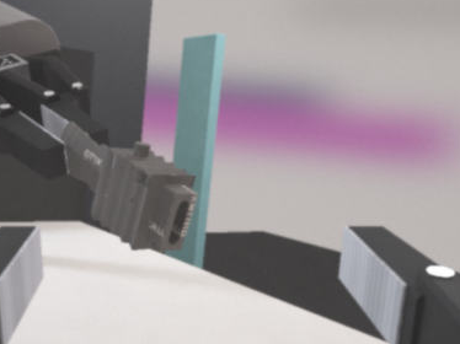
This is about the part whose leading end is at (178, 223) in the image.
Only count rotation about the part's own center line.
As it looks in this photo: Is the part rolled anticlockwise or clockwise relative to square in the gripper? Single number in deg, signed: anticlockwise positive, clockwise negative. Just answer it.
-21
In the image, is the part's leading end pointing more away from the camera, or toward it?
toward
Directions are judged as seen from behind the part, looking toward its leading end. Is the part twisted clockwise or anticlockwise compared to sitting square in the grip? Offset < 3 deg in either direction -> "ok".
anticlockwise
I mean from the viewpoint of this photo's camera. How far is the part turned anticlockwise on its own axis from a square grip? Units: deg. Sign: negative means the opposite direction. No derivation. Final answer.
-21
